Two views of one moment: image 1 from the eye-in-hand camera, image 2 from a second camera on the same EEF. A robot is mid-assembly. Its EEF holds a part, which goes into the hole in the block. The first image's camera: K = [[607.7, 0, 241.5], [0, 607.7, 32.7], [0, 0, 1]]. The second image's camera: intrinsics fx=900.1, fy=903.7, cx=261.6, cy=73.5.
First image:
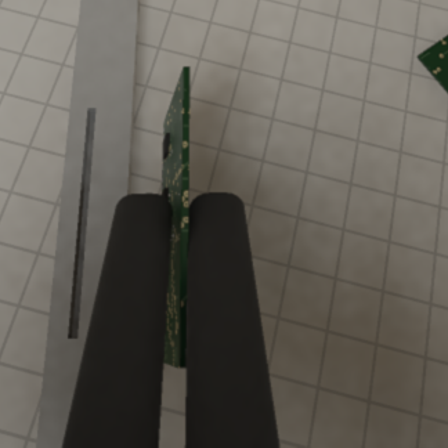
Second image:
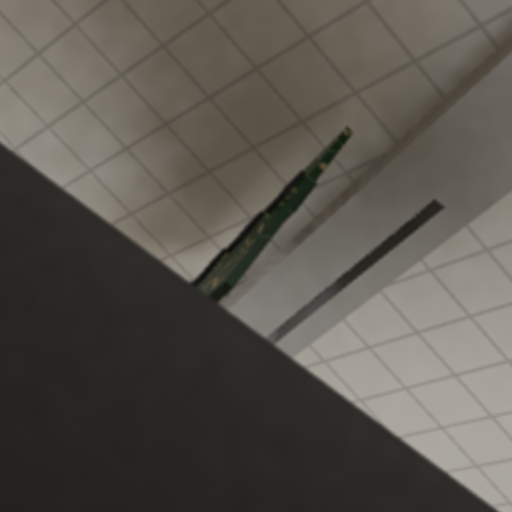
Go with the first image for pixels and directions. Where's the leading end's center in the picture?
(163, 231)
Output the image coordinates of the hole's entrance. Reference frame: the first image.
(83, 214)
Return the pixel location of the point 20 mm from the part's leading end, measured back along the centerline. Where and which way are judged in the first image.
(172, 219)
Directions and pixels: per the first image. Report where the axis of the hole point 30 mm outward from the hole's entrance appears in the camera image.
(63, 192)
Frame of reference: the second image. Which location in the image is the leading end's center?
(263, 215)
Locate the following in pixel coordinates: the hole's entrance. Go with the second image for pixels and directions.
(345, 279)
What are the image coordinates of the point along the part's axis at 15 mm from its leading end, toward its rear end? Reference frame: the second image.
(225, 262)
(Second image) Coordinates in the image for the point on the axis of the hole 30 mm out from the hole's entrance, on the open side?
(298, 399)
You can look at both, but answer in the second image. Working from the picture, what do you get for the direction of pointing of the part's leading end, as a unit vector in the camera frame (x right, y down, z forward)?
[0.46, -0.45, 0.76]
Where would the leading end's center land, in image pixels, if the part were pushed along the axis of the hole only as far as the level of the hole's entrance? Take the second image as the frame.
(272, 199)
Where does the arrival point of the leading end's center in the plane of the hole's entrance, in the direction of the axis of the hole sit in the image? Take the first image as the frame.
(163, 234)
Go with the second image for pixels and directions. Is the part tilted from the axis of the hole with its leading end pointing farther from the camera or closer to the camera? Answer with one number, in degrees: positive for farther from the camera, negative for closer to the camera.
2
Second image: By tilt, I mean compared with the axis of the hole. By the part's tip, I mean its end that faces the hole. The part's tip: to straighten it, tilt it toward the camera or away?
Toward, by 2°.
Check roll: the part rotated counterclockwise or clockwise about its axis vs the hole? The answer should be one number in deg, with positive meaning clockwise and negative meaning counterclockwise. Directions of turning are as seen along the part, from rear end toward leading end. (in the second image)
0
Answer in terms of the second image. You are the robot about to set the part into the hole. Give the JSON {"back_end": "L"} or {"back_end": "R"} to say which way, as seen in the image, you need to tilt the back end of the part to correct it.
{"back_end": "R"}
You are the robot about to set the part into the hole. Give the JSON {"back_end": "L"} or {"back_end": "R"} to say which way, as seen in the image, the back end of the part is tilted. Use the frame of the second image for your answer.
{"back_end": "L"}
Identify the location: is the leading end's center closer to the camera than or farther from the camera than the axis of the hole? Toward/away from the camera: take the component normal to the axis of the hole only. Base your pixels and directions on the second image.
closer
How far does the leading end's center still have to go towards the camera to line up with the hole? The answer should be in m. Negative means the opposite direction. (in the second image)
-0.012
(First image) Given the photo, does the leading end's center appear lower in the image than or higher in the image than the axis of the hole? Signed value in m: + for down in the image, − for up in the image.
0.005
